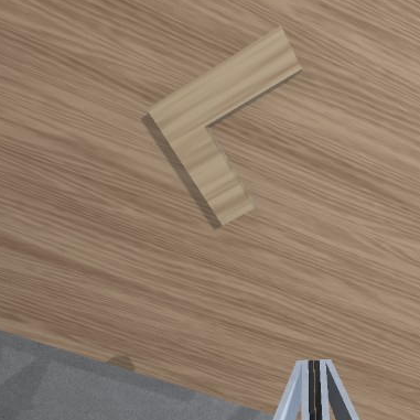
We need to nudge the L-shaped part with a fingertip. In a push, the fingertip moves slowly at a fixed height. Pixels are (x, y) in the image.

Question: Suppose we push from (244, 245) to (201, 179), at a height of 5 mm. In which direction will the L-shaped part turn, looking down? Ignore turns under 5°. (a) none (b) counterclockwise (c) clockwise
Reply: c
